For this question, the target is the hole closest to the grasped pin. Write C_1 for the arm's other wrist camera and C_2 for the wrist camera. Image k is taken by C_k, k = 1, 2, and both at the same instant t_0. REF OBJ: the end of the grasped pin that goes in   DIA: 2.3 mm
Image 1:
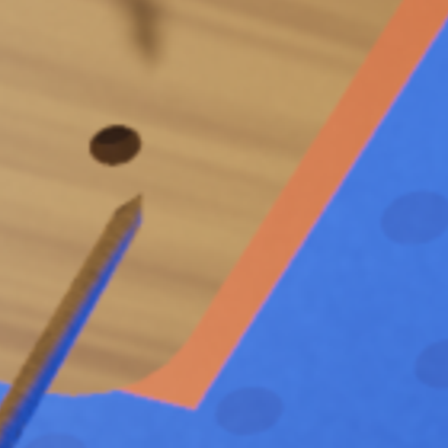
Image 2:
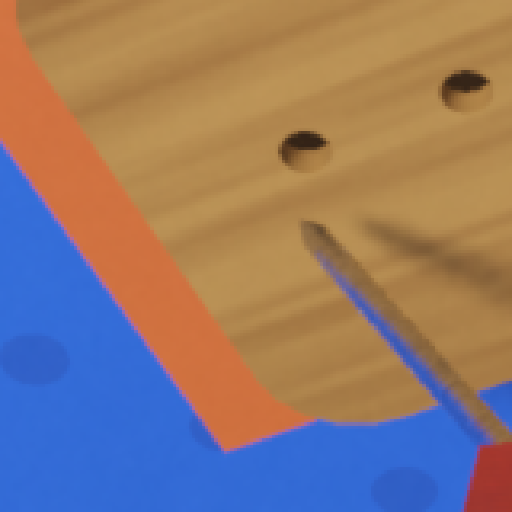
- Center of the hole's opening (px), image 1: x=115, y=145
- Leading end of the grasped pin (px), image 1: x=141, y=195
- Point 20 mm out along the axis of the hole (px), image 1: x=164, y=327
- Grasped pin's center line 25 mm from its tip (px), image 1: x=28, y=388
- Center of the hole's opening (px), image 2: x=305, y=152
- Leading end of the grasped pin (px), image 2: x=300, y=220
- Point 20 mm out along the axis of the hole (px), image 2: x=287, y=333
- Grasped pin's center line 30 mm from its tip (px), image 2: x=455, y=395
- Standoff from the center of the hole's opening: 7 mm
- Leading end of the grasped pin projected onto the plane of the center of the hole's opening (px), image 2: x=306, y=162
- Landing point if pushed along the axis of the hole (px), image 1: x=125, y=137

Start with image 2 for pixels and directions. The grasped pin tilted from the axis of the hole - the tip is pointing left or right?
Left

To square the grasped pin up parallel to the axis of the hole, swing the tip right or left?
Right

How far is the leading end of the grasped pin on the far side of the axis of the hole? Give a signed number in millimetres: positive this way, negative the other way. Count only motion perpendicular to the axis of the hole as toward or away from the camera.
+1

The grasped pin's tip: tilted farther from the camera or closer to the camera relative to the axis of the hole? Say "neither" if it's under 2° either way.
Farther

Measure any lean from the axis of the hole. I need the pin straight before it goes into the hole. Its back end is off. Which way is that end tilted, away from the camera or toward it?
Toward the camera.

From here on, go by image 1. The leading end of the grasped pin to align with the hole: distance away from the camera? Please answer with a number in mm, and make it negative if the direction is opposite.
+1

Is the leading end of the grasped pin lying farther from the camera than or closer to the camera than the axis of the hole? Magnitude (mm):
Closer, 1 mm
